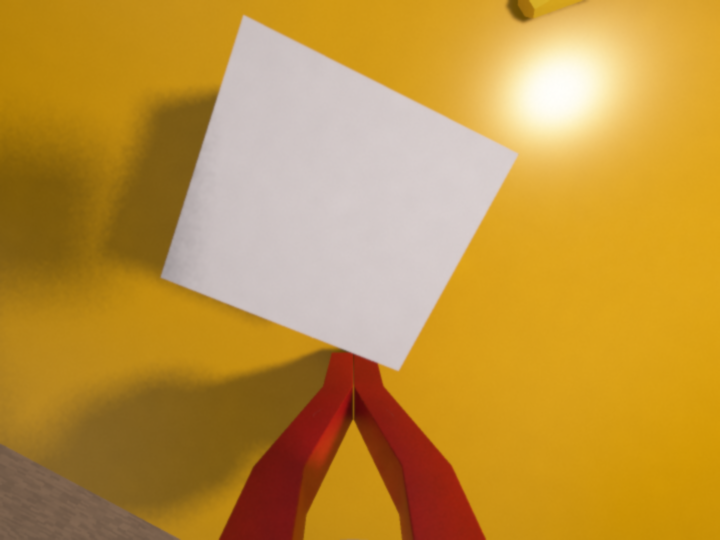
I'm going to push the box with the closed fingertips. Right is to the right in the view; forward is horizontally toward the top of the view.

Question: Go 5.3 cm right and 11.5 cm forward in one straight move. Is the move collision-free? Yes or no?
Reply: No
